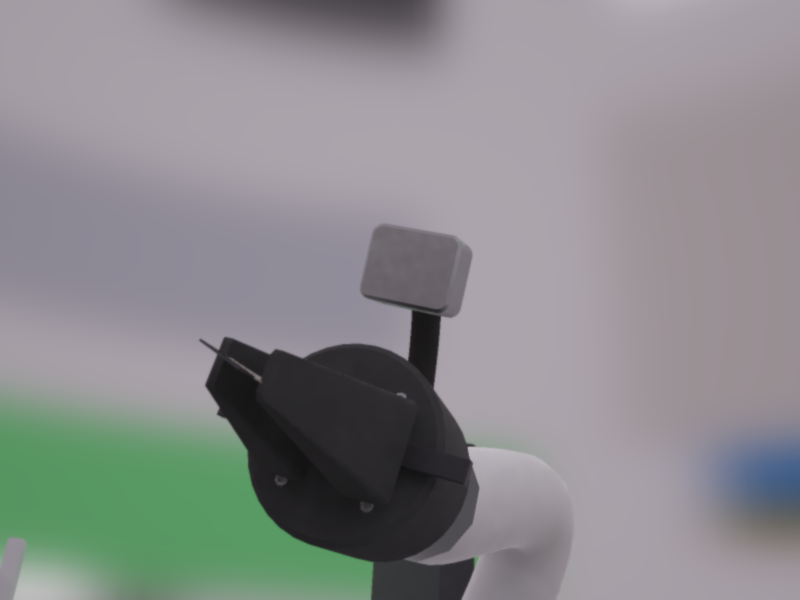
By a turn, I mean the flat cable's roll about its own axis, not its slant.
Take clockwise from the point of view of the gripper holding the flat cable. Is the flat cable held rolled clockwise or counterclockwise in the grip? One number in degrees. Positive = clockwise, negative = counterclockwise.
-19
